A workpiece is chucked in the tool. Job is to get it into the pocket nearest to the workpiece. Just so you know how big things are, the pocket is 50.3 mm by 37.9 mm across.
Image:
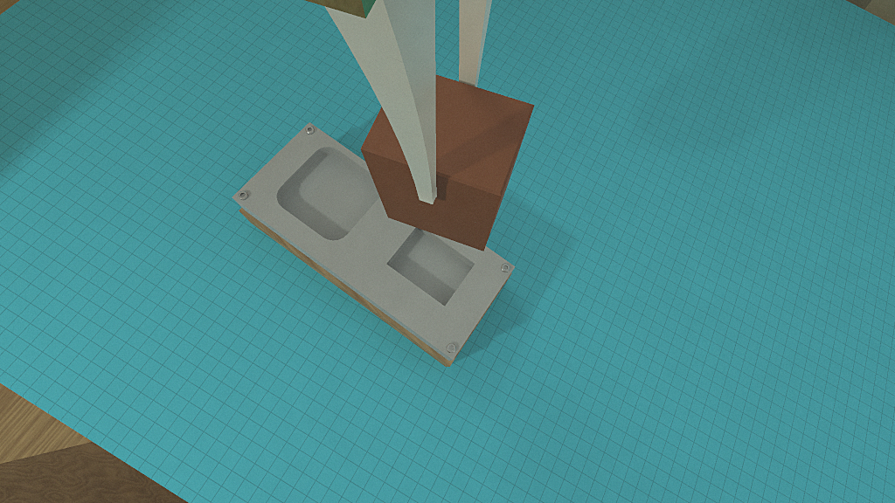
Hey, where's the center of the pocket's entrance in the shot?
[431, 263]
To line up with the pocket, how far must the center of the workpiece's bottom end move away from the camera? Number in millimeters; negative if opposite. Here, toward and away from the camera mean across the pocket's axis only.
-7.7
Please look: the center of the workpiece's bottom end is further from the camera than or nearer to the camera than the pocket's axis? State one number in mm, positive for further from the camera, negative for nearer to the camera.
7.7
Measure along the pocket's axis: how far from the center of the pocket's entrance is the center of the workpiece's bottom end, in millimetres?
Hard to tell at this size: probably 70 to 98 mm. A closer look would settle it.
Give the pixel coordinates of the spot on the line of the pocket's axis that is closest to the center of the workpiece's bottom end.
[445, 216]
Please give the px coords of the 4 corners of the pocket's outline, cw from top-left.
[418, 223], [475, 263], [444, 306], [386, 263]
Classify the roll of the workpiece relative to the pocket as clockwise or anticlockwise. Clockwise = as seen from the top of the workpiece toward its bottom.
Anticlockwise
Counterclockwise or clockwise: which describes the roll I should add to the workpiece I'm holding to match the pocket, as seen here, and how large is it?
Clockwise, 15°.
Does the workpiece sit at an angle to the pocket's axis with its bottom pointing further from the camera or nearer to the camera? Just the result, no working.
Further
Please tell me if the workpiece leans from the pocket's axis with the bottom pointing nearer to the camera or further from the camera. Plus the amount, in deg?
Further, 2°
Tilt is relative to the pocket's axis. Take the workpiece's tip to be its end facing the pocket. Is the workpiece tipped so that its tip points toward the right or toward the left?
Its tip points toward the right.
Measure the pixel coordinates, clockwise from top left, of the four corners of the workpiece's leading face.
[417, 157], [505, 186], [482, 249], [390, 217]
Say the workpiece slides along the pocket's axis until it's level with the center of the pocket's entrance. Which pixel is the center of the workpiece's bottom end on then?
[433, 253]
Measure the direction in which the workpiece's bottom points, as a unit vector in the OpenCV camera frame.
[0.00, 0.28, 0.96]
